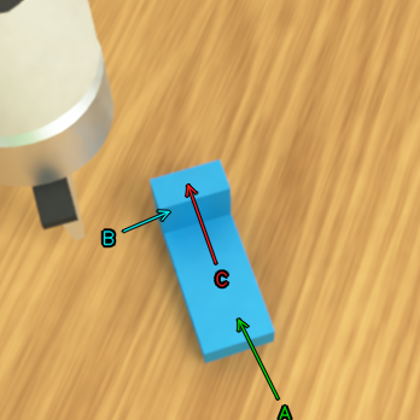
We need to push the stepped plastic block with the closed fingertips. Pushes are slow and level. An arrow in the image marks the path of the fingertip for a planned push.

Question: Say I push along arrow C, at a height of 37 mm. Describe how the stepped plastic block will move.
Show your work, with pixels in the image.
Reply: The push goes from (215, 263) to (188, 185).
In the image, it goes mostly up.
The center of mass is at (207, 252). Projected to the push's height, it's at (206, 235).
The push's line passes through the center of mass.
Pushing up, through the center of mass, slides it with almost no turn.
Answer: It slides along with almost no turn.
